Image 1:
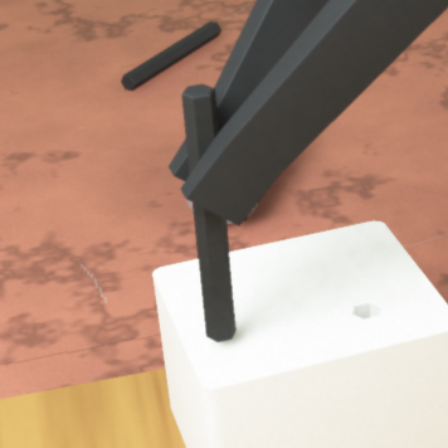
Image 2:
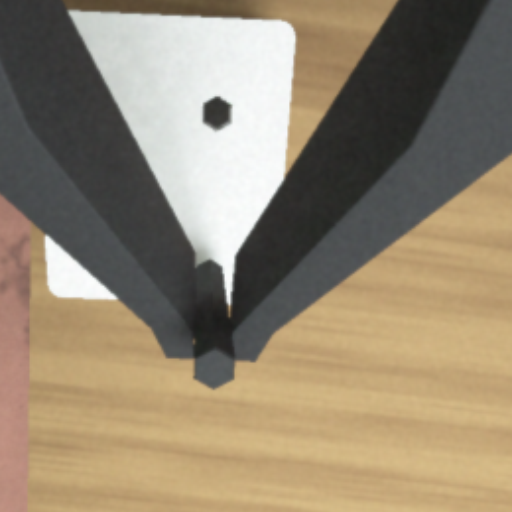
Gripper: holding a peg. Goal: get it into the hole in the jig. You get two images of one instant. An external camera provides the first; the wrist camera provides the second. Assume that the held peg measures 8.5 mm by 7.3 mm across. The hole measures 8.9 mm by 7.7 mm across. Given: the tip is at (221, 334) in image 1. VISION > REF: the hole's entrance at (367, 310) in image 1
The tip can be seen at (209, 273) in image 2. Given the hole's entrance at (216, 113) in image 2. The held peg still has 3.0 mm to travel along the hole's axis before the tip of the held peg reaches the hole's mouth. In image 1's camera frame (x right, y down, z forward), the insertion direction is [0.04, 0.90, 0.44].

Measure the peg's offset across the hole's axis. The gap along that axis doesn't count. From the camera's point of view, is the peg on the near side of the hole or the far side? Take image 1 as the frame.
The near side.

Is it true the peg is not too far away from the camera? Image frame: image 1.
Yes

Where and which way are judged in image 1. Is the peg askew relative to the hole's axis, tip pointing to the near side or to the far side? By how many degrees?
1 deg to the far side
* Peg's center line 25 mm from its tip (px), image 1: (213, 255)
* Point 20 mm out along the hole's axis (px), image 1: (363, 247)
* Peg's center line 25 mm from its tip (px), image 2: (210, 296)
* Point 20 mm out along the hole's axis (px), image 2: (216, 114)
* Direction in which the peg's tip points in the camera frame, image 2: [-0.02, -0.41, 0.91]
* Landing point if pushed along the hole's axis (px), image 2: (209, 270)
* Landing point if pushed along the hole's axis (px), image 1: (222, 344)
